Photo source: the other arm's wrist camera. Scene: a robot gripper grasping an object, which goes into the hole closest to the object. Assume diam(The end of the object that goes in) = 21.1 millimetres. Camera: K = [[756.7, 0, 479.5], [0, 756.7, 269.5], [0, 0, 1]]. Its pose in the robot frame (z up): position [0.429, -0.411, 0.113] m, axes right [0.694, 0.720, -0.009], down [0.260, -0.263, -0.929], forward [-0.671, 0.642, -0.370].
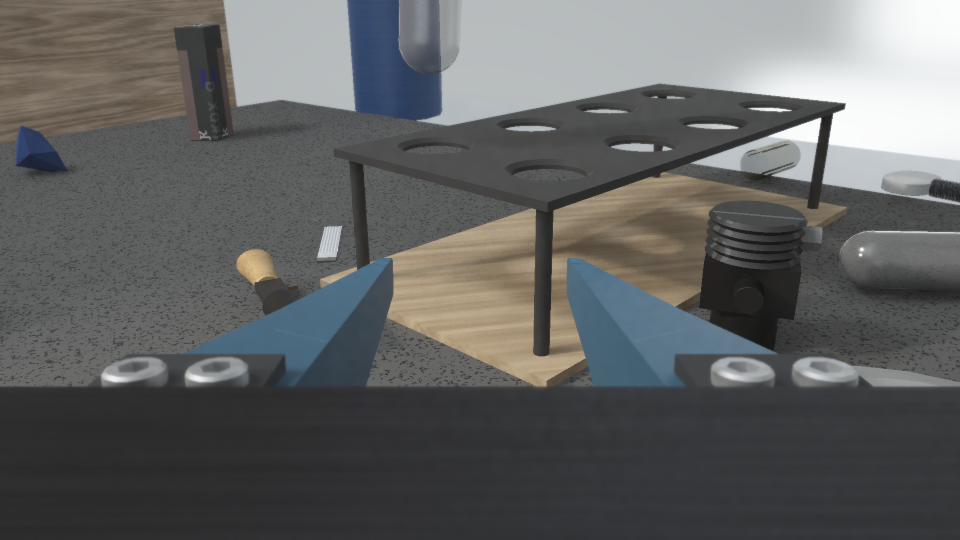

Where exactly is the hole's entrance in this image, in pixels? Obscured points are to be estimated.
[435, 145]

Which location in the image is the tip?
[428, 73]

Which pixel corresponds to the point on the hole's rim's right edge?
[469, 144]

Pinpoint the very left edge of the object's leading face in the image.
[422, 73]

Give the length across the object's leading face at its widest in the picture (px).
12

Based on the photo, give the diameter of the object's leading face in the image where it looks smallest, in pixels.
0

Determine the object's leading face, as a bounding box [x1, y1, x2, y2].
[422, 73, 434, 73]

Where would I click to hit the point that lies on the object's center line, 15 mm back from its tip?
[429, 28]

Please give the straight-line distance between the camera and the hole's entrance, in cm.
27.7 cm

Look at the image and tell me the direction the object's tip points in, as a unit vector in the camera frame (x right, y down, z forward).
[-0.05, 0.96, 0.27]

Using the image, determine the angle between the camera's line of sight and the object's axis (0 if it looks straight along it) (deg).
88

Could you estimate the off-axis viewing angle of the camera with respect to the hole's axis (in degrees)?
78

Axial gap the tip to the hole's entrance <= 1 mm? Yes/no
No

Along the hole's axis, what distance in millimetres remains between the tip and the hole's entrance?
25 mm

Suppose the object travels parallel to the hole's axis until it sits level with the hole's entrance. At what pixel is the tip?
[431, 145]

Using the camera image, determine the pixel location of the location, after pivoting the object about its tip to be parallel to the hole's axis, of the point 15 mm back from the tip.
[427, 28]

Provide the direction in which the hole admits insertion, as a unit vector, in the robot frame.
[0.00, 0.00, -1.00]

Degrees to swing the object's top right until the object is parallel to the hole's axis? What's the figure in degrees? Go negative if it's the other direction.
-3

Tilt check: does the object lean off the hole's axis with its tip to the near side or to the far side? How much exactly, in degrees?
6 degrees to the near side

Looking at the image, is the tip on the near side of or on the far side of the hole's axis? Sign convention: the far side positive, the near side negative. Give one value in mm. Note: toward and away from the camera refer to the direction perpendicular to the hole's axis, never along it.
-1

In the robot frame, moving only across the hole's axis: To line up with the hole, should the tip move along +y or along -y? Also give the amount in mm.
2 mm +y

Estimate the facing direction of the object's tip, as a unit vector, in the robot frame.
[0.03, -0.11, -0.99]

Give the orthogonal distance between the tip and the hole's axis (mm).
2
